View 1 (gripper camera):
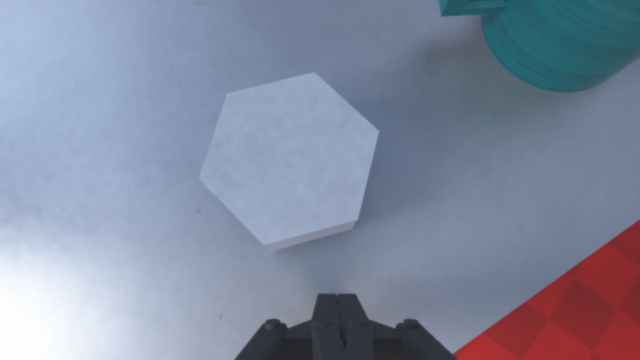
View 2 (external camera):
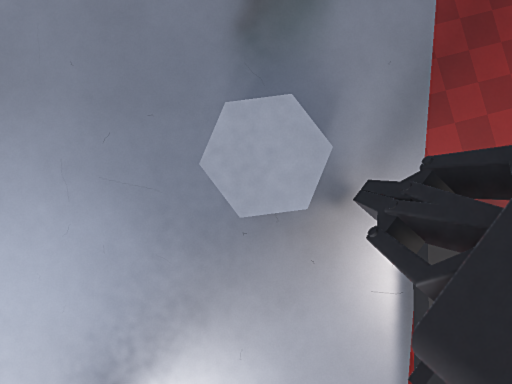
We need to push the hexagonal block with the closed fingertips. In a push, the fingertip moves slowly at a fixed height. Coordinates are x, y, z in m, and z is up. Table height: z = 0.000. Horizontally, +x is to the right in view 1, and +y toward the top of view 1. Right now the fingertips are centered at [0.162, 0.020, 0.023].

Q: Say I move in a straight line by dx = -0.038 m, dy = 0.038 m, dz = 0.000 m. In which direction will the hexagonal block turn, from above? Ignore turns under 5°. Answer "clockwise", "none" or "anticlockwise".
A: clockwise

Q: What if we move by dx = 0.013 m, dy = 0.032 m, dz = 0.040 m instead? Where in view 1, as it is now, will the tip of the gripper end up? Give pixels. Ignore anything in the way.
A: [382, 220]

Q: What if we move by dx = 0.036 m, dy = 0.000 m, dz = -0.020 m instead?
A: [419, 315]

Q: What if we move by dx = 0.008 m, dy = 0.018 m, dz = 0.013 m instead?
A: [360, 271]
